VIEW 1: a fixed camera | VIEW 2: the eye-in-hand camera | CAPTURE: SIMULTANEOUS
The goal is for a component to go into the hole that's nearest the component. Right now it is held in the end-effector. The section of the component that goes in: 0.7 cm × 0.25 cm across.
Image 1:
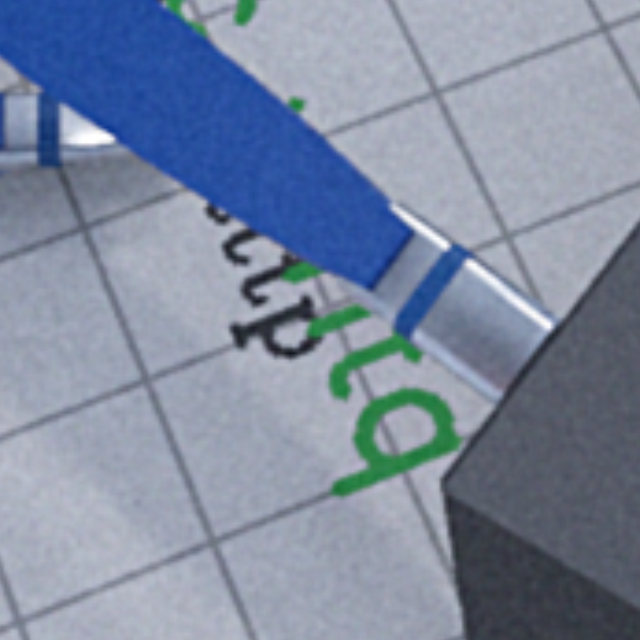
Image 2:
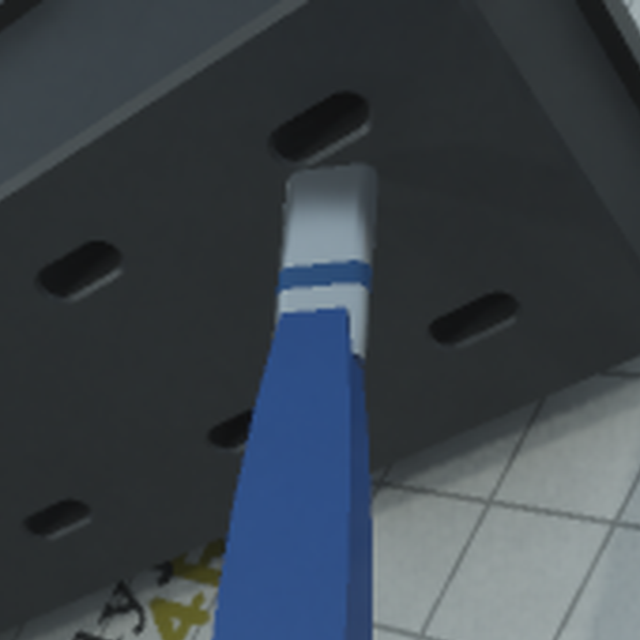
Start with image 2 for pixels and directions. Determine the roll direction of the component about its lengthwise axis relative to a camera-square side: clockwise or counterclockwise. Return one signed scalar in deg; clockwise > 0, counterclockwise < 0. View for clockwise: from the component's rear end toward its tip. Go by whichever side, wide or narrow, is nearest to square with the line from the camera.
-17
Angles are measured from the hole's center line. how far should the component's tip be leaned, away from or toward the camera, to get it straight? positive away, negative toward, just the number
+12°
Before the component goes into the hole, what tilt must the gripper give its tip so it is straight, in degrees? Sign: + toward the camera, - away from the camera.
-12°
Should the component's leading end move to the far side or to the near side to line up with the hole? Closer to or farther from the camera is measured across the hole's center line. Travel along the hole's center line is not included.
Near side
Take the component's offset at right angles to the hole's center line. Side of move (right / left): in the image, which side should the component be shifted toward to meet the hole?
Left
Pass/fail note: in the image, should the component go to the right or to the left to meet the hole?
To the left
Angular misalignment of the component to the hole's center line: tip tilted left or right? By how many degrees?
3 degrees right
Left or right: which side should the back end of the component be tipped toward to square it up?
Right
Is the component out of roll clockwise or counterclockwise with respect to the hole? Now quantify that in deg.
21 degrees clockwise
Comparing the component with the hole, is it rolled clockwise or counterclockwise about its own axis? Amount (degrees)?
21 degrees clockwise
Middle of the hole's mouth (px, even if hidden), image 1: (577, 378)
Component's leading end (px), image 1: (534, 366)
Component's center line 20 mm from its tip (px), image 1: (323, 209)
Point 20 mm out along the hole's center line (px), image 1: (321, 229)
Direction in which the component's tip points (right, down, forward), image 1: [0.74, 0.46, -0.49]
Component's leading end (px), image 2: (332, 177)
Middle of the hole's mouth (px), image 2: (320, 131)
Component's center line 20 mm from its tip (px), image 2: (312, 423)
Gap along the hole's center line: 3 mm
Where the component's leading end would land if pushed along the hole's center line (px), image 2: (333, 145)
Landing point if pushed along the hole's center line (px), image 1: (577, 391)
